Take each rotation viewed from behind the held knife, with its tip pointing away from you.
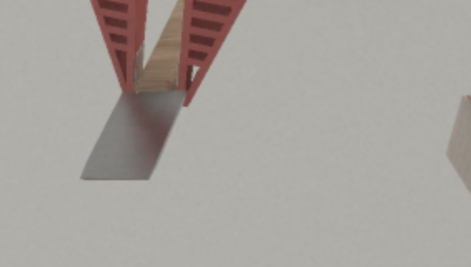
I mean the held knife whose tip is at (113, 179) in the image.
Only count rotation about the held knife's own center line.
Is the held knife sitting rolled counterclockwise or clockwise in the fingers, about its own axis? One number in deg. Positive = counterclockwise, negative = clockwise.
-17.5
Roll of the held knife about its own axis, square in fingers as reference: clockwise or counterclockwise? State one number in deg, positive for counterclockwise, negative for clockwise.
-17.5
